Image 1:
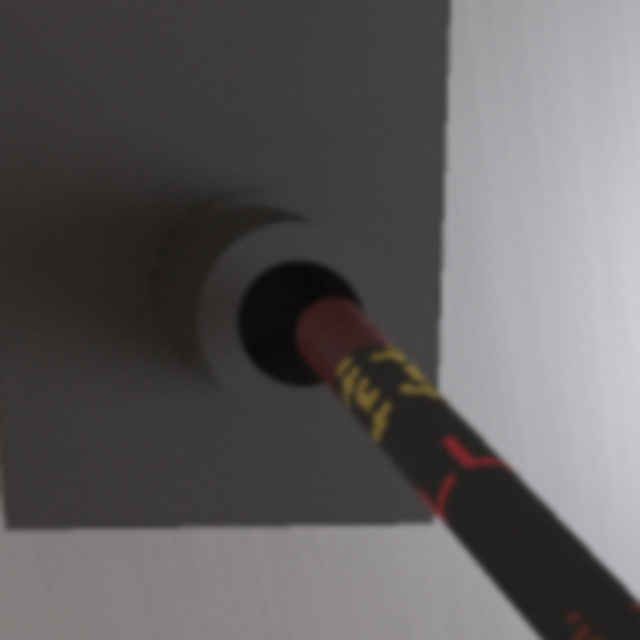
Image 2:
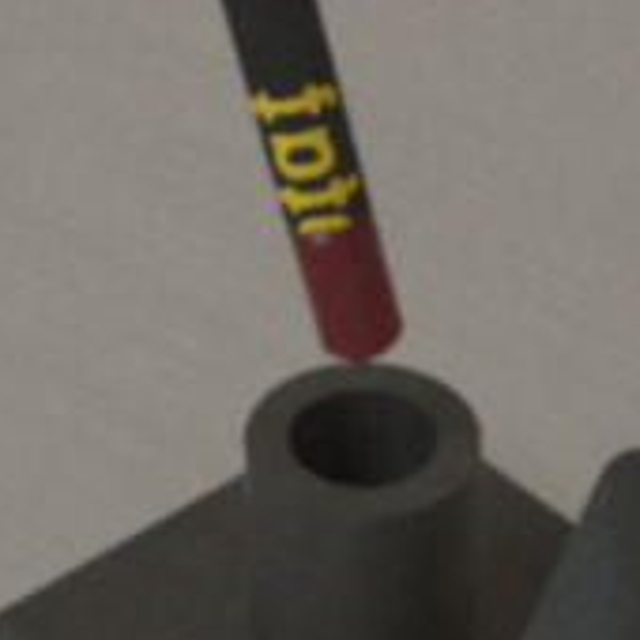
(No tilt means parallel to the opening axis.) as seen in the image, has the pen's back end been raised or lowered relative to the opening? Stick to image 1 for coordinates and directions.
it's been lowered.

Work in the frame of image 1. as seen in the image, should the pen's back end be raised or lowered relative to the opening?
it should be raised.

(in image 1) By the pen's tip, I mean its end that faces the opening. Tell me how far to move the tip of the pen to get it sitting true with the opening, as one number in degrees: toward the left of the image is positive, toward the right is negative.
-6°

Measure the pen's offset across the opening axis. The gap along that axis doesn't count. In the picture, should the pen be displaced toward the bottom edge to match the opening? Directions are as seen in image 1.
Yes

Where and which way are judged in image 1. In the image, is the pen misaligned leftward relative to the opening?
No

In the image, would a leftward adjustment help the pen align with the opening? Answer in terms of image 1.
Yes

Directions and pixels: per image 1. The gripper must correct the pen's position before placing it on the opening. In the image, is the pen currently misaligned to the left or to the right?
To the right
